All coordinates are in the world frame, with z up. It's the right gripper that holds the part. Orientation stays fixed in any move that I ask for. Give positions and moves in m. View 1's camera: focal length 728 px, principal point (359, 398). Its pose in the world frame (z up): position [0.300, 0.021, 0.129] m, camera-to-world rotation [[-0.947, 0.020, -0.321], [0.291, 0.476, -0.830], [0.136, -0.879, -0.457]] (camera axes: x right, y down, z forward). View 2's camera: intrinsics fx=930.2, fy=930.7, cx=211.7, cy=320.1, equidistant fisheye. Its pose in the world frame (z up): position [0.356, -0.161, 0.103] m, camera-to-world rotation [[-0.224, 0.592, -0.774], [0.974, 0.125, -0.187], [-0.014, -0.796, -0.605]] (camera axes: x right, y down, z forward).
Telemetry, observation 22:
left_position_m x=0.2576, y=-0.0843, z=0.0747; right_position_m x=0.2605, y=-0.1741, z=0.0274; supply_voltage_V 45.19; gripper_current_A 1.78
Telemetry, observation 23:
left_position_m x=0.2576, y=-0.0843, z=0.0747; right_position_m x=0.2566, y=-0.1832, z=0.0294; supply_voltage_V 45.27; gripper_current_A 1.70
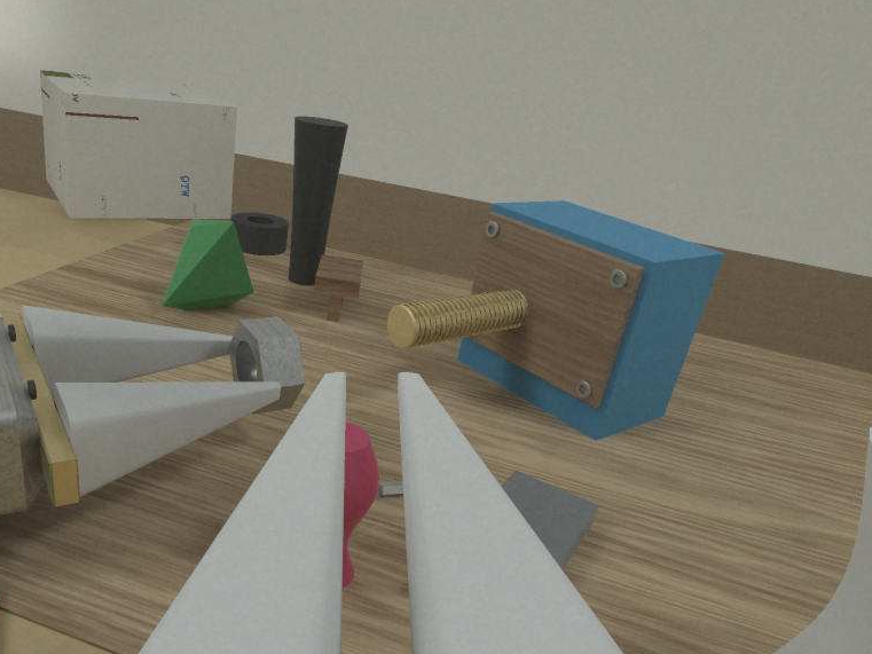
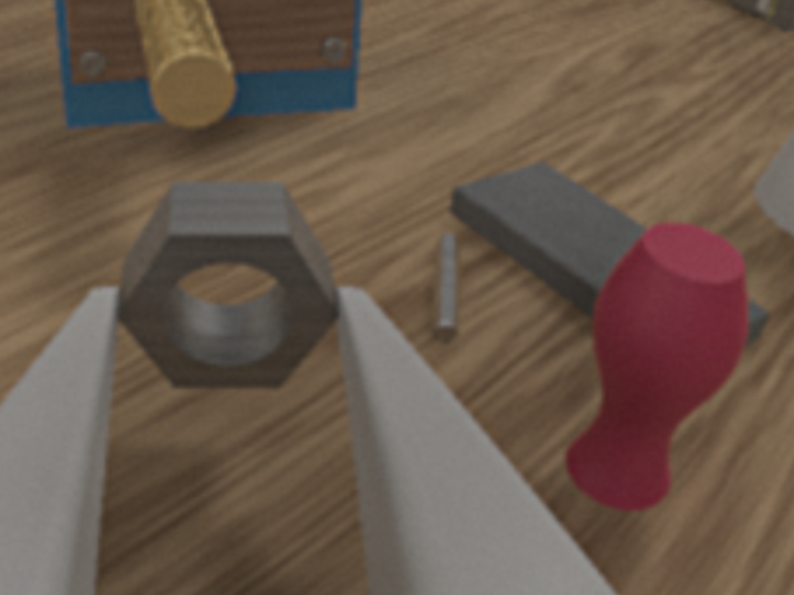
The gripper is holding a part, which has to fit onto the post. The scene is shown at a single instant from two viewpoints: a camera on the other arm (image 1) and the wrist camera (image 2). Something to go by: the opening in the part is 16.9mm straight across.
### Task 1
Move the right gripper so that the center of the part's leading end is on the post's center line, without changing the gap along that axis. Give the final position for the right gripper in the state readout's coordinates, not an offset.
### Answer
x=0.2564, y=-0.1828, z=0.0356

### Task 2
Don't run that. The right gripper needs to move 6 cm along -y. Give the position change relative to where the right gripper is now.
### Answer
x=0.0000, y=-0.0600, z=0.0000
